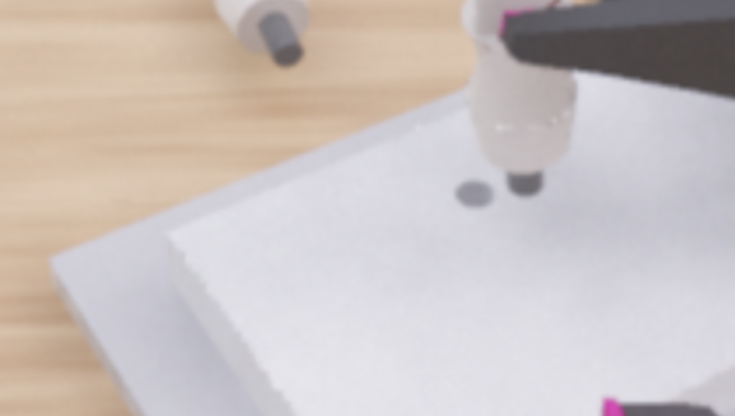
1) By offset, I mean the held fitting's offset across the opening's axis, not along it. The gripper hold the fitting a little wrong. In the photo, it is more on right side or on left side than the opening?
Right side
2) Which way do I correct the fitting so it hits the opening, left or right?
left
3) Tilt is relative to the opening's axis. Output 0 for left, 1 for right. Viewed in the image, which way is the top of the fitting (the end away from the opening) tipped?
0
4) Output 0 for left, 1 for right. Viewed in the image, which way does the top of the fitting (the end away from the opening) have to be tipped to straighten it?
1
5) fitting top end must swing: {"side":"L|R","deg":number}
{"side":"R","deg":4.9}
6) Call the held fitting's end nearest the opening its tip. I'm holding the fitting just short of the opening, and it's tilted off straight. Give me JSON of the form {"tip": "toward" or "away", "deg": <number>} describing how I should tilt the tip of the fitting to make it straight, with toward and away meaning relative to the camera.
{"tip": "toward", "deg": 2.0}
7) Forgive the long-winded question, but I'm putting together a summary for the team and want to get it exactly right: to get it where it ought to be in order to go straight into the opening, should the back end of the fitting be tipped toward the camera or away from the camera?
Away
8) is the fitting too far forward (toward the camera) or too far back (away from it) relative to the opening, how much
too far forward, 1.7 mm
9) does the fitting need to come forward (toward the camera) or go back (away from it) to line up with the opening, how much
back, 1.7 mm
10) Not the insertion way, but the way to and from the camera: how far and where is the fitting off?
1.7 mm too close to the camera
